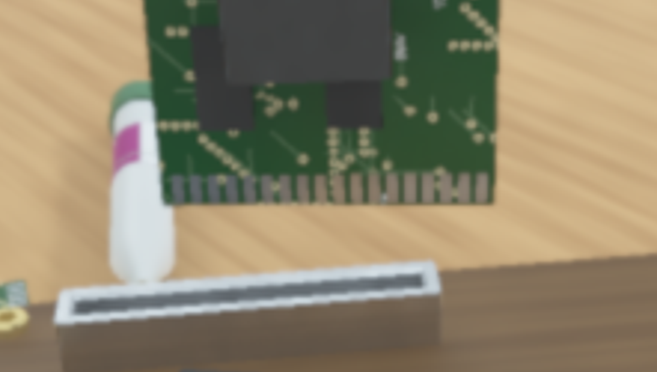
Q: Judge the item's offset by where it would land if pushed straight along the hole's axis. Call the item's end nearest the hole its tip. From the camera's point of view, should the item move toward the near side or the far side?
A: Toward the near side.
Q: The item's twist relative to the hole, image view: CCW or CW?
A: CW
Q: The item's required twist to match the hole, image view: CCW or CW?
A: CCW
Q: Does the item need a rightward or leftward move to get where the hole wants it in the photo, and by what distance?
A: Leftward, 9.8 mm
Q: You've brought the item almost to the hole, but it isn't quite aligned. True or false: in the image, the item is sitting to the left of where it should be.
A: False
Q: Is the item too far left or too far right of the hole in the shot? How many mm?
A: Right, 9.8 mm
